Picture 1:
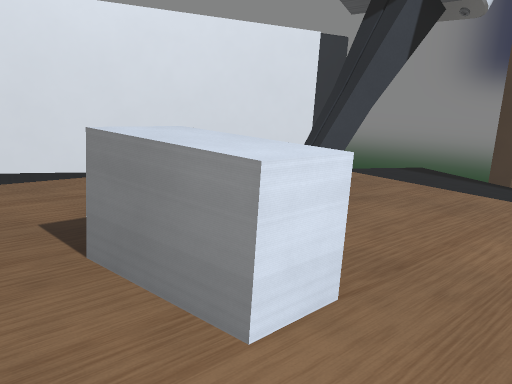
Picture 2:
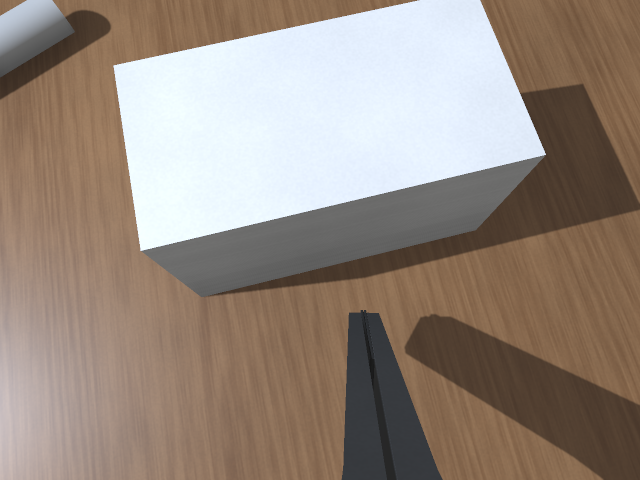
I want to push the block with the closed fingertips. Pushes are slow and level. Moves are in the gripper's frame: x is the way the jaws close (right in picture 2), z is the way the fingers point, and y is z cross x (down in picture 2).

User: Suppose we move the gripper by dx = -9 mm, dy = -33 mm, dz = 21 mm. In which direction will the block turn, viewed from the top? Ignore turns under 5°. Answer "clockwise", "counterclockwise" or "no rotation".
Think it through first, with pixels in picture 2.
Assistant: The push goes from (362, 331) to (330, 199).
In picture 2, it goes mostly up.
The center of mass is at (322, 160). Projected to the push's height, it's at (322, 169).
The push's line passes through the center of mass.
Pushing up, through the center of mass, slides it with almost no turn.
Answer: no rotation

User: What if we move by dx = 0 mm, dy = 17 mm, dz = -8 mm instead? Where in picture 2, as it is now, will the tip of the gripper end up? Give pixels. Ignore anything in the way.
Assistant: (362, 401)

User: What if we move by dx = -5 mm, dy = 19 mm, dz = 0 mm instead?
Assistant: (343, 390)

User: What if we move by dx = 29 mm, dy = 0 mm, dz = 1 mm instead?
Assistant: (467, 331)

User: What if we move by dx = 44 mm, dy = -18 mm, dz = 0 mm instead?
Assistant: (530, 271)
